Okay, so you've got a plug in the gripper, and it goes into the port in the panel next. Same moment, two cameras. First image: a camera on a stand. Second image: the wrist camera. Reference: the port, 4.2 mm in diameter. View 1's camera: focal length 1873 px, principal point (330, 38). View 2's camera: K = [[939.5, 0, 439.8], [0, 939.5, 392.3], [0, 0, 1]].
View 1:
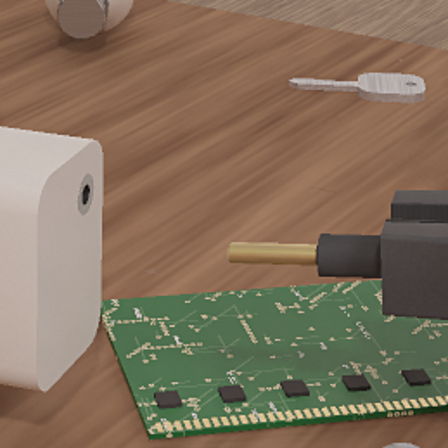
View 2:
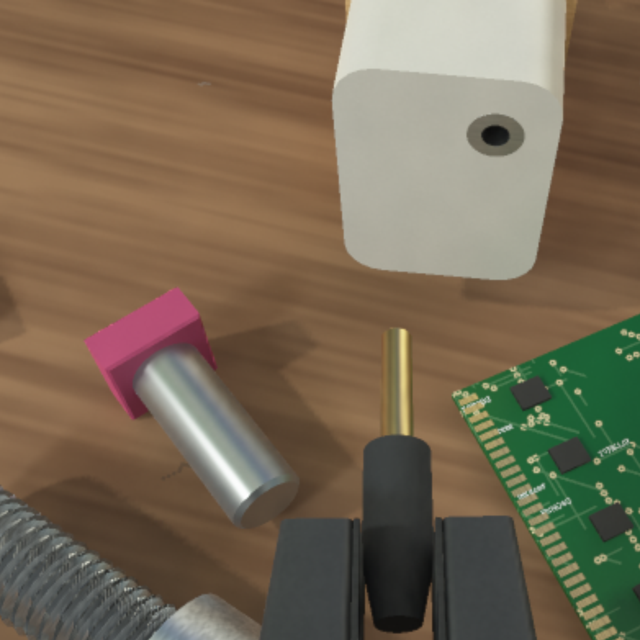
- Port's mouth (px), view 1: (85, 194)
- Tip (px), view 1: (228, 252)
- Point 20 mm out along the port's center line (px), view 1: (178, 208)
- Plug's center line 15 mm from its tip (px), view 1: (304, 254)
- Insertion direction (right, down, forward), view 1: [-0.96, -0.12, 0.24]
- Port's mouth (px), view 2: (495, 135)
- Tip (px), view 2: (396, 334)
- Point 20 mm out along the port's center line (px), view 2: (487, 243)
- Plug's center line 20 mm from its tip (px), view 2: (397, 466)
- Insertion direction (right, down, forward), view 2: [0.09, -0.87, 0.49]
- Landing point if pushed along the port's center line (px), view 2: (421, 143)
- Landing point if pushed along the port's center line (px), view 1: (64, 227)
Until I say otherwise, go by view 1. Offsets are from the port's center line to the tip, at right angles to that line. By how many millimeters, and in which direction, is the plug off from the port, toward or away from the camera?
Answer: 8.8 mm toward the camera
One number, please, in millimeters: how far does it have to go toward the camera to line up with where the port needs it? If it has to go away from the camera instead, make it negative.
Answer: -8.8 mm
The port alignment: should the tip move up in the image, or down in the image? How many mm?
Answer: 7.0 mm up
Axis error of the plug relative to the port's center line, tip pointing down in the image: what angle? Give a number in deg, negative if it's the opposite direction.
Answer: +7
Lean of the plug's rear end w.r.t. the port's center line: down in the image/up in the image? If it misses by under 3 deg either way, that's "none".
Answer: Up
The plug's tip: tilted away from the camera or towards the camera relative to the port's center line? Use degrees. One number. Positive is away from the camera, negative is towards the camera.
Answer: -4
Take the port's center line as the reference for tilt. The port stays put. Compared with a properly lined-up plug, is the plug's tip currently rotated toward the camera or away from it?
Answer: The tip is rotated 4° toward the camera.
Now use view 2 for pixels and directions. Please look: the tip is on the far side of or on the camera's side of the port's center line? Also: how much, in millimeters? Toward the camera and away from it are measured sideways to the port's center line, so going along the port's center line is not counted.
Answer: 3.2 mm to the far side
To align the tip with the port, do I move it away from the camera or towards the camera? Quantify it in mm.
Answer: 3.2 mm towards
